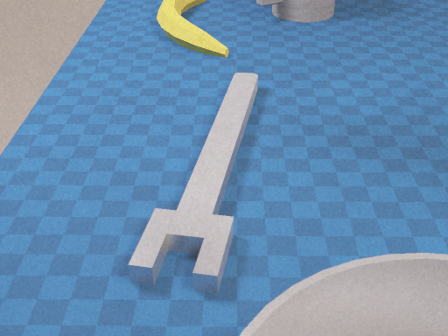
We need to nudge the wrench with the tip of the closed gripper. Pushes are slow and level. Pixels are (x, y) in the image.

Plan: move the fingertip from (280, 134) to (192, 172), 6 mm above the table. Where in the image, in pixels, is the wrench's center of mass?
(216, 161)

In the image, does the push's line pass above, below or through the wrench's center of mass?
Through it

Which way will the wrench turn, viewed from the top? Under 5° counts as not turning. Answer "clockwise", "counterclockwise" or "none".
none
